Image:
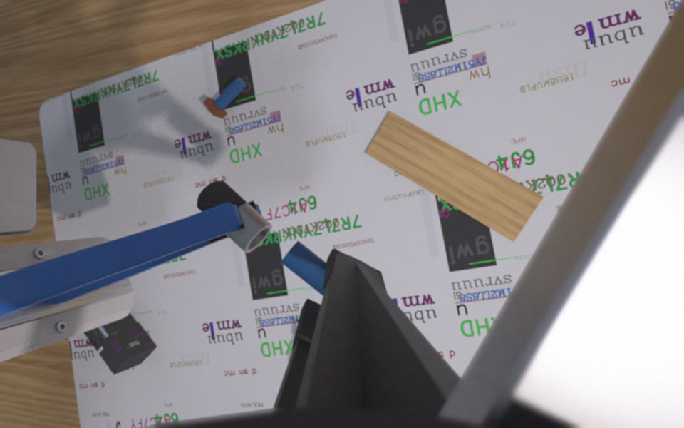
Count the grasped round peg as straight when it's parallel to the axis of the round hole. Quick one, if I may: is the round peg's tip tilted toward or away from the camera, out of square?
Toward
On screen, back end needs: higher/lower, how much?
Lower, 4°
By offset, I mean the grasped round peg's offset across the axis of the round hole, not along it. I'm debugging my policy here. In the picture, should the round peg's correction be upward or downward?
Downward
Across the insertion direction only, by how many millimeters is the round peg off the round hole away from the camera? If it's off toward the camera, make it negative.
+3.0 mm
